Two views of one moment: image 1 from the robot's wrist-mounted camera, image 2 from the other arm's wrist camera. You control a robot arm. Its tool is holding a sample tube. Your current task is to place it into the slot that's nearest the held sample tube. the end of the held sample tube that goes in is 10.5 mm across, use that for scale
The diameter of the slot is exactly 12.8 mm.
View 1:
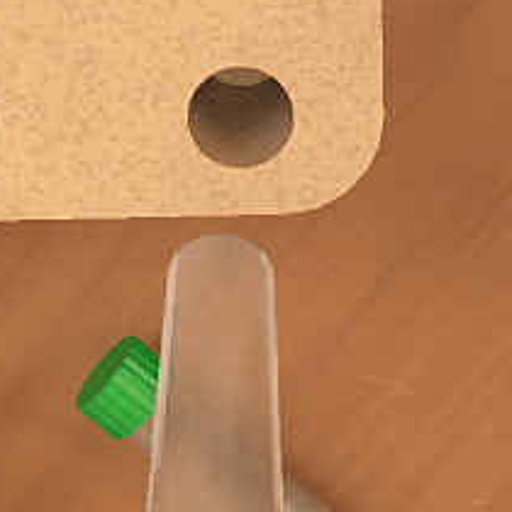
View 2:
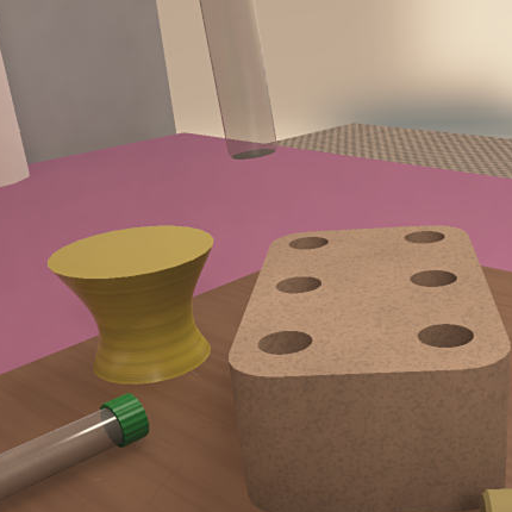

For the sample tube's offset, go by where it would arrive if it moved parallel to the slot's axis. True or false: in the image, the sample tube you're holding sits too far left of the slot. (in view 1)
True
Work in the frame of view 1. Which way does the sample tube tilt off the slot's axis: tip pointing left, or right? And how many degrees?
0 degrees
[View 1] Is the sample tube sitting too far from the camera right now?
Yes
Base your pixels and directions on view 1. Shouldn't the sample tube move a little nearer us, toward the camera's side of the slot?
Yes
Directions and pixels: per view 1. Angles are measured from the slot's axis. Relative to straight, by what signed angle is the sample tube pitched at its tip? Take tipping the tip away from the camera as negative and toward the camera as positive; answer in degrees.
+4°
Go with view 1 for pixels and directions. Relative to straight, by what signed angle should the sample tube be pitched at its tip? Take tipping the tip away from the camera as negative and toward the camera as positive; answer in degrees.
-4°
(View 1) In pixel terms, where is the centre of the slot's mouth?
(240, 117)
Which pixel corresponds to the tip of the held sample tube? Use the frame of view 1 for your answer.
(220, 277)
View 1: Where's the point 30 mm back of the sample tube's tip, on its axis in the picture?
(216, 439)
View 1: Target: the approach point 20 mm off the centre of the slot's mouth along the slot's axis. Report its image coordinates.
(239, 172)
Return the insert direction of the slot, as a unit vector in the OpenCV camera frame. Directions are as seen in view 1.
[0.06, -0.23, 0.97]
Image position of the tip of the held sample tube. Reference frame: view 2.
(253, 154)
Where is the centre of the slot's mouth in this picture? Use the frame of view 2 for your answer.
(285, 342)
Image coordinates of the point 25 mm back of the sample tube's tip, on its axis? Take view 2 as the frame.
(231, 26)
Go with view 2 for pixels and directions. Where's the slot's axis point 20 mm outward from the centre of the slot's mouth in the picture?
(276, 260)
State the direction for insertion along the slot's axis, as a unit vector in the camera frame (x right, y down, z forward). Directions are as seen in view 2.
[0.07, 0.90, 0.43]
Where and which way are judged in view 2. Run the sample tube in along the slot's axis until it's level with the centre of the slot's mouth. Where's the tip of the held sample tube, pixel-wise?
(274, 339)
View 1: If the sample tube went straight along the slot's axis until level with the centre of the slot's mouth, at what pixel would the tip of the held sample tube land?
(225, 139)
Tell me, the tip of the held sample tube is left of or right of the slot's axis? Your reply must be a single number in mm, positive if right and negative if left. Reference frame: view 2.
-2
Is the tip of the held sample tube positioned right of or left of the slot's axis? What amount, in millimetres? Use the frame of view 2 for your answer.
Left, 2 mm
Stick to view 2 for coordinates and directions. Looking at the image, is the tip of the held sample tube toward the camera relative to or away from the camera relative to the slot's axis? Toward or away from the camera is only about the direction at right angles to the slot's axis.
Away
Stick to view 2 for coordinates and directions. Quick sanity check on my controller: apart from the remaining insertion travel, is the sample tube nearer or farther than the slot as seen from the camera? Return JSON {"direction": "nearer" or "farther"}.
{"direction": "farther"}
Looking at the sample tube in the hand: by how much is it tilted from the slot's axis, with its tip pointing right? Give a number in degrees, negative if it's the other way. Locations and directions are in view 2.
4
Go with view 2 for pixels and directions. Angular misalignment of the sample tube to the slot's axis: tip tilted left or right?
Right
